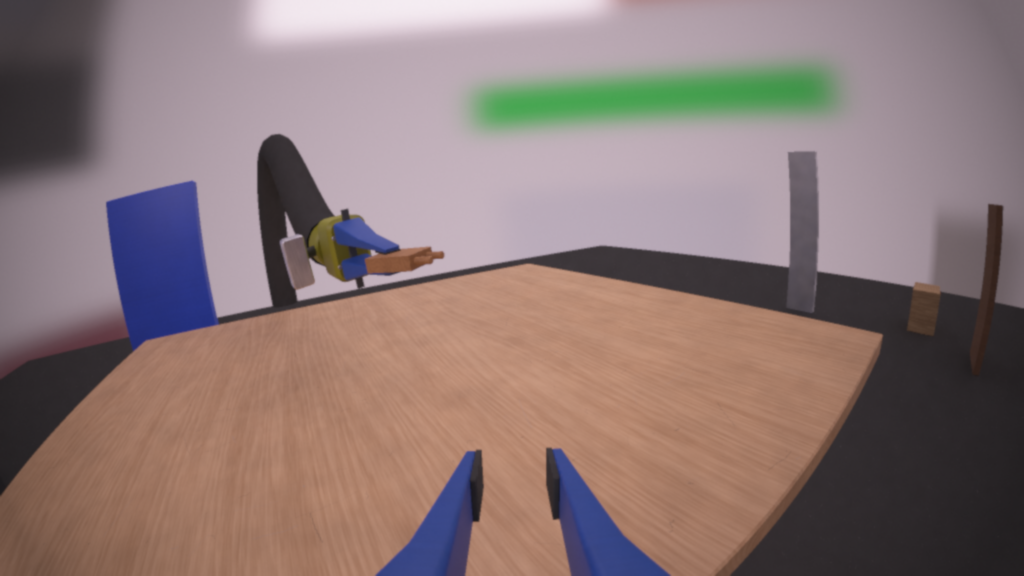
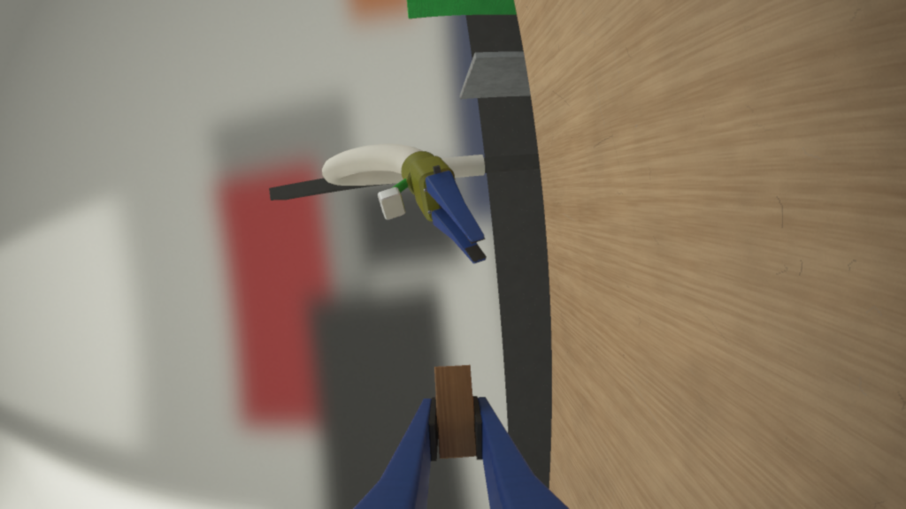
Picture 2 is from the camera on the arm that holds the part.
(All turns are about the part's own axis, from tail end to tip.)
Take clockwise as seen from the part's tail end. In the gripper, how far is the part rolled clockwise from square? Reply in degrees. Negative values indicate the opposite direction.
-1.9

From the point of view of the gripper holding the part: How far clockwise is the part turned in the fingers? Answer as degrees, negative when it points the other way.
-1.9

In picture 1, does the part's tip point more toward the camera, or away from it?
toward

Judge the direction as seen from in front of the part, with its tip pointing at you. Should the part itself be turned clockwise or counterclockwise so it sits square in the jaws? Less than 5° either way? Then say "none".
none
